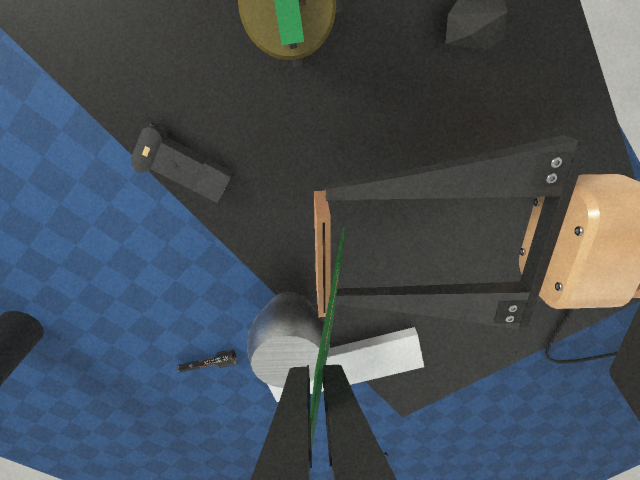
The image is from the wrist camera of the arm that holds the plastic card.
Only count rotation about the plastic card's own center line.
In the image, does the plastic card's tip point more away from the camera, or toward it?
Away
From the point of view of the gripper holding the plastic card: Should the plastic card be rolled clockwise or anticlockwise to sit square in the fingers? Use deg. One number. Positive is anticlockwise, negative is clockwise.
6
